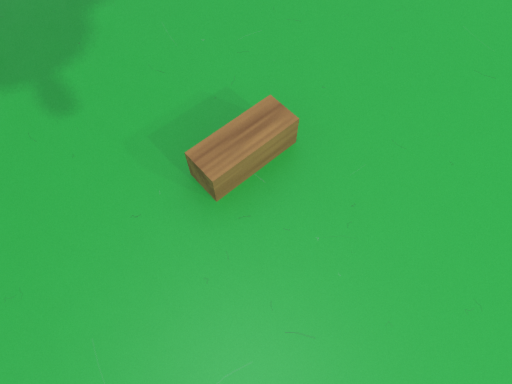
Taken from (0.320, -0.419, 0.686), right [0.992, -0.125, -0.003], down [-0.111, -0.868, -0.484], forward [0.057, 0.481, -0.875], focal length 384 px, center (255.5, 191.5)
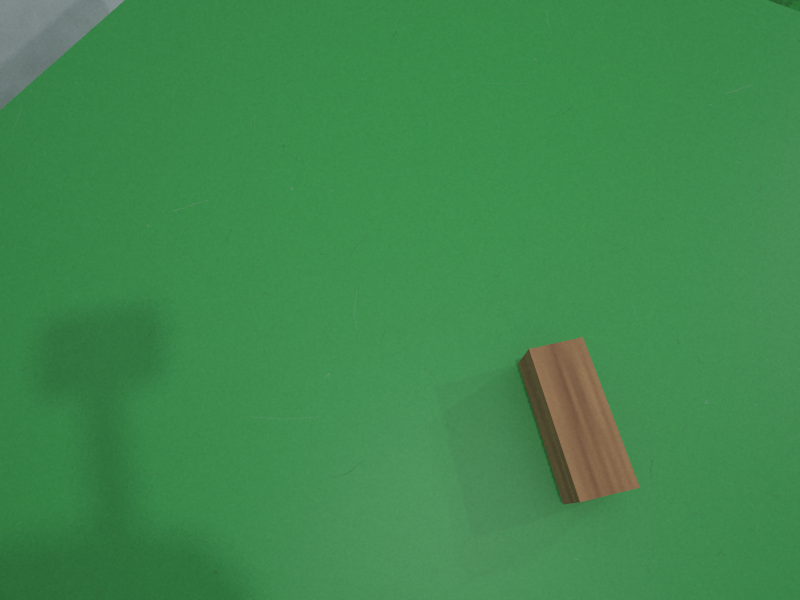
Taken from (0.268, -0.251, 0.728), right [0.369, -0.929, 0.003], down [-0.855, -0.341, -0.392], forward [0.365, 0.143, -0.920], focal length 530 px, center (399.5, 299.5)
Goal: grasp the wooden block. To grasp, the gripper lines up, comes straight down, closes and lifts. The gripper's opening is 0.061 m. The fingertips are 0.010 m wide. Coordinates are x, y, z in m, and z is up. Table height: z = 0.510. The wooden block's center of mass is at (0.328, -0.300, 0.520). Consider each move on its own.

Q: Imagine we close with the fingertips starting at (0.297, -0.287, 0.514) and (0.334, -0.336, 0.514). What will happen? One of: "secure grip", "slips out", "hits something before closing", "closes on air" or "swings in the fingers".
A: secure grip

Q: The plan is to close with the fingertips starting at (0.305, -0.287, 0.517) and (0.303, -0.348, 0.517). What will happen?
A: It slips out as the fingers close.

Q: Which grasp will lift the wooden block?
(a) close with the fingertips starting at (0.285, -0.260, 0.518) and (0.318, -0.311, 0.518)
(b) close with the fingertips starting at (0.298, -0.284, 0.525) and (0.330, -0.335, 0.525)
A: (b)

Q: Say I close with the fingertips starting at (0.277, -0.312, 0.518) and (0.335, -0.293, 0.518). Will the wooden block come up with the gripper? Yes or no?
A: No

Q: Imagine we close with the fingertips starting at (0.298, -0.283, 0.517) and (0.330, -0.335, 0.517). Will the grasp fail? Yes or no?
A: No

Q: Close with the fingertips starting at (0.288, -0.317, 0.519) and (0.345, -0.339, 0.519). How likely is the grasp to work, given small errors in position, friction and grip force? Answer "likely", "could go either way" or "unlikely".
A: unlikely
